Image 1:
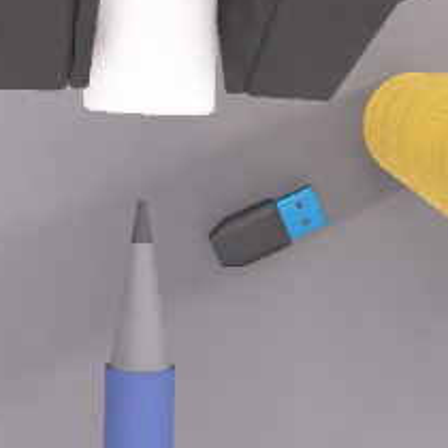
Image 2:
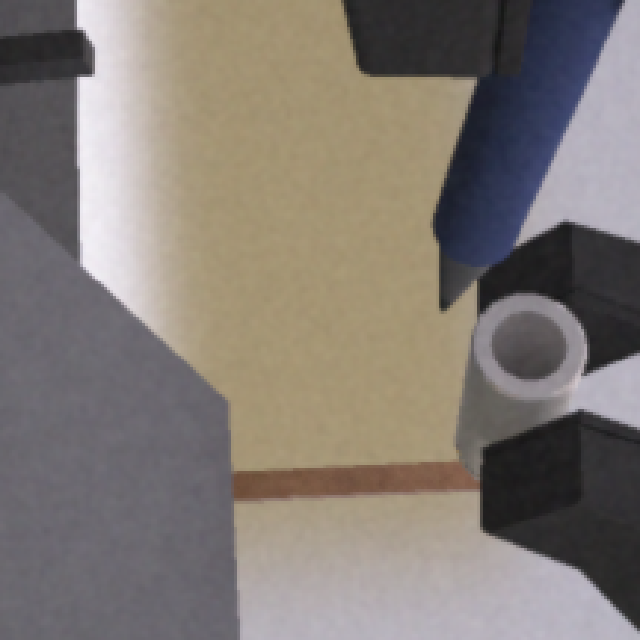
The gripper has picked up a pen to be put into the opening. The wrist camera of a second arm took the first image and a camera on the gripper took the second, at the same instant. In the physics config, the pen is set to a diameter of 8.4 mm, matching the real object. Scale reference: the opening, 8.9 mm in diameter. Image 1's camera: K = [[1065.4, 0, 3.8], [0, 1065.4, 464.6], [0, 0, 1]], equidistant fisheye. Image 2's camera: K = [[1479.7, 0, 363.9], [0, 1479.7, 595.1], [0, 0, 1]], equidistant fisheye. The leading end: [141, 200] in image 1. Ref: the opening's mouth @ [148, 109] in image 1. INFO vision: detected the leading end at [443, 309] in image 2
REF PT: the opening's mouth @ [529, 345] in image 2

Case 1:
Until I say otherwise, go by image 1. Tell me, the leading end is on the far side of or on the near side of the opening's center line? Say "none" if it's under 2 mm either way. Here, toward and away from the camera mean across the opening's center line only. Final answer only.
Far side
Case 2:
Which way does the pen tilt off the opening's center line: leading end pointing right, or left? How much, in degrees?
2° left
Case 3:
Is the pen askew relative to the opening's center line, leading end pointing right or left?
Left
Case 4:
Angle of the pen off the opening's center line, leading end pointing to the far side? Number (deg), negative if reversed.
6
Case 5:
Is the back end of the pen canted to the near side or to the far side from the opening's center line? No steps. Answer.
Near side
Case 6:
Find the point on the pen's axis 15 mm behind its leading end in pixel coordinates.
[140, 328]
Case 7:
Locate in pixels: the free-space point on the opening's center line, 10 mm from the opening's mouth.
[146, 203]
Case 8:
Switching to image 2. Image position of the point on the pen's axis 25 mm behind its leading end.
[484, 201]
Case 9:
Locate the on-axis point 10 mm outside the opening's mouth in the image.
[538, 309]
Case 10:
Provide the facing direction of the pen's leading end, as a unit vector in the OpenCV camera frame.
[-0.11, 0.23, 0.97]
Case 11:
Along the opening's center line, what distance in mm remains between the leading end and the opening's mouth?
11.3 mm
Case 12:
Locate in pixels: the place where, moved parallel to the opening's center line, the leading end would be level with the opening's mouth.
[438, 350]
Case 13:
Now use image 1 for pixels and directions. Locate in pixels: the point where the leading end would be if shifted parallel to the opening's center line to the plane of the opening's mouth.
[144, 104]
